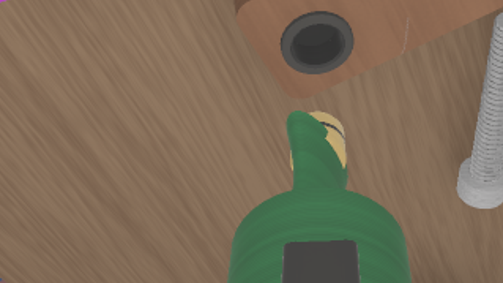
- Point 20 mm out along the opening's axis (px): [331, 98]
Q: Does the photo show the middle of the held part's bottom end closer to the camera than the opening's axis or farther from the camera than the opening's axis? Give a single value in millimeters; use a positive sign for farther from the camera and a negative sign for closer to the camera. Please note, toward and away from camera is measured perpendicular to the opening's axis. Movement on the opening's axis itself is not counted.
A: +2.1
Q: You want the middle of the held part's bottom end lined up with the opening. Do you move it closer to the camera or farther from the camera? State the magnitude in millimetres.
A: 2.1 mm closer
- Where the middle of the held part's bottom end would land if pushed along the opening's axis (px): [301, 57]
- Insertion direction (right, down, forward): [-0.15, -0.67, 0.73]
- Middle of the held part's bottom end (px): [317, 130]
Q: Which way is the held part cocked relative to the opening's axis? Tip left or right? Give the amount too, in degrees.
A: 6 degrees right
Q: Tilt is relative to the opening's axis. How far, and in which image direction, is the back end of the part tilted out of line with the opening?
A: 6° to the left
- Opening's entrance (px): [317, 46]
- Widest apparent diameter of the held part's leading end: 43 px
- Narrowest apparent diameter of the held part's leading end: 36 px
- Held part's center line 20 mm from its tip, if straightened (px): [332, 195]
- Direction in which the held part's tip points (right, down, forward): [-0.01, -0.56, 0.83]
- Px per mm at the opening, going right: 4.0
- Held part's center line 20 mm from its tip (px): [318, 185]
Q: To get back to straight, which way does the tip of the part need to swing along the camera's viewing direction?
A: Toward the camera
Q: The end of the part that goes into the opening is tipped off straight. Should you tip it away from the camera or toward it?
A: toward
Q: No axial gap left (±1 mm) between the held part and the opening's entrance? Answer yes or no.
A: No
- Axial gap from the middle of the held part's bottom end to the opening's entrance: 27.0 mm
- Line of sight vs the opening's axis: 38 degrees
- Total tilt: 12 degrees
